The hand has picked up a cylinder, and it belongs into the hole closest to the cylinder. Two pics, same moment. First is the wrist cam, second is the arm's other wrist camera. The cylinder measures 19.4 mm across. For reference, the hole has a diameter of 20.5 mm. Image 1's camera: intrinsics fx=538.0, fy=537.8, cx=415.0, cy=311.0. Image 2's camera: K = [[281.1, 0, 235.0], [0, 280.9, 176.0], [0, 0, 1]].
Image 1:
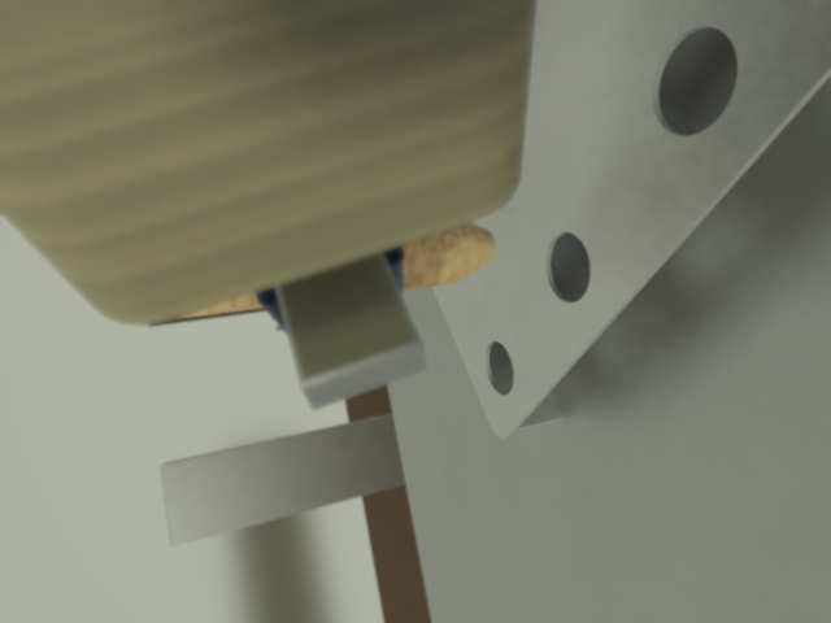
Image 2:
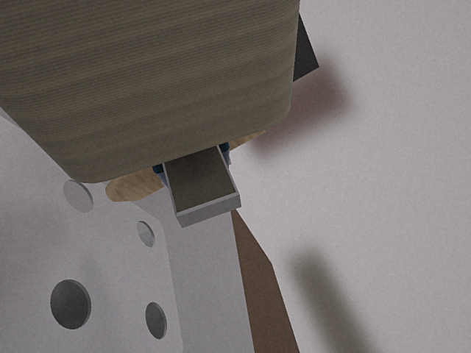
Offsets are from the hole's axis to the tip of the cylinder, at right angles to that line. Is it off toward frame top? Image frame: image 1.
Yes

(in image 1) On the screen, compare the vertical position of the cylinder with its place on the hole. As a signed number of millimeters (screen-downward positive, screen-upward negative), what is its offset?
-9 mm

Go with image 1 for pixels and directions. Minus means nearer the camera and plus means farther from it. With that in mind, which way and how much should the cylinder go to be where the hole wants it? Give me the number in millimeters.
-7 mm
